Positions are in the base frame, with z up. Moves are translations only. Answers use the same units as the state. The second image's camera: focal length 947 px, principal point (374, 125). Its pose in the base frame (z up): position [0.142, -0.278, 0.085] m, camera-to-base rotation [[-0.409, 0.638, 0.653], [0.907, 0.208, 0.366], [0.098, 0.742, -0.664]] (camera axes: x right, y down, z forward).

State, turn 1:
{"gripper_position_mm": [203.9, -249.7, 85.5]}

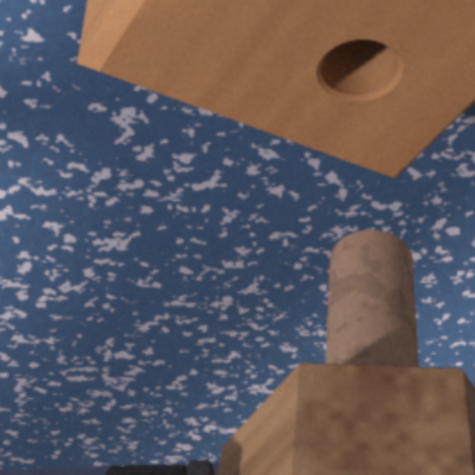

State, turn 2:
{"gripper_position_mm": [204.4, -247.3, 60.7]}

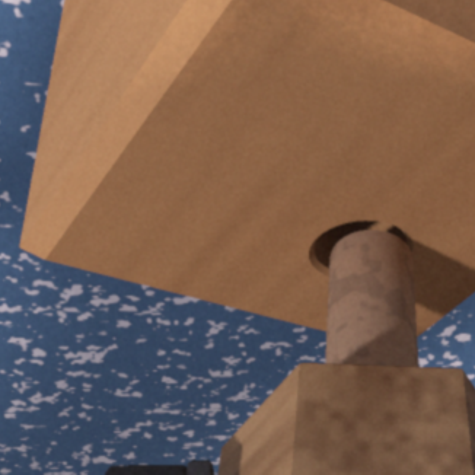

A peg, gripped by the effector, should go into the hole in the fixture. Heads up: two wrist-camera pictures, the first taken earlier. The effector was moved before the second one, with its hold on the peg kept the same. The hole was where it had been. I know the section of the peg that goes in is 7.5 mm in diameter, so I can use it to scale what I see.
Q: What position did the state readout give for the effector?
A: [204.4, -247.3, 60.7]
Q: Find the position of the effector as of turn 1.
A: [203.9, -249.7, 85.5]
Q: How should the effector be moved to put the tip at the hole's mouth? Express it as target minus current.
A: [0.3, -0.8, -1.0]
